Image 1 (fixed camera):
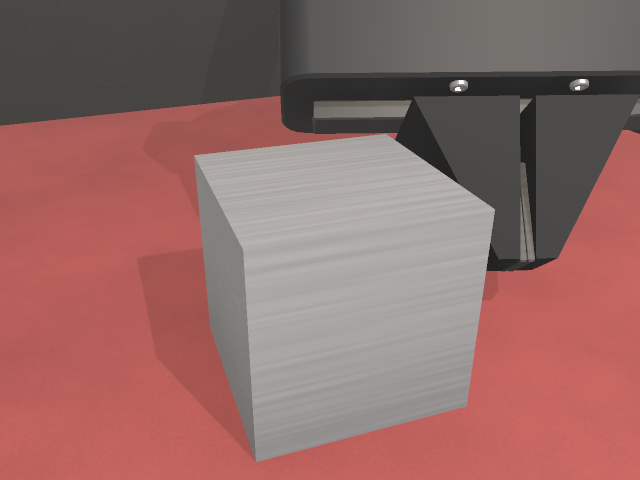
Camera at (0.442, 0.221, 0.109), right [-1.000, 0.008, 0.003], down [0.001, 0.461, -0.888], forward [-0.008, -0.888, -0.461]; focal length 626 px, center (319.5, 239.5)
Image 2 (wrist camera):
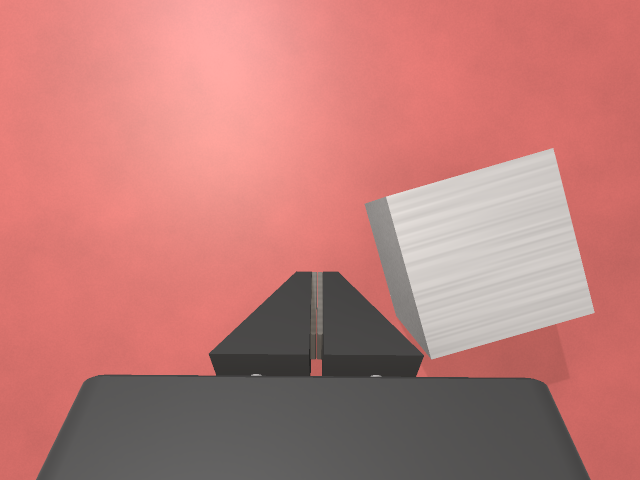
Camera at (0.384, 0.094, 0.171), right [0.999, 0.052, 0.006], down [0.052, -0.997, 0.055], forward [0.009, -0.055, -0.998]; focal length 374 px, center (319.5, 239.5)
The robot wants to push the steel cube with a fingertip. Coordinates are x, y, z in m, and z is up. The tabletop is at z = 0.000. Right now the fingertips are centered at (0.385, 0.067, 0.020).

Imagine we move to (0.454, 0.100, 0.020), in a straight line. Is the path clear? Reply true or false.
false

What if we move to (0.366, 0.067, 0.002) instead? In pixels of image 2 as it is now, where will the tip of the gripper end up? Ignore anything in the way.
(276, 276)
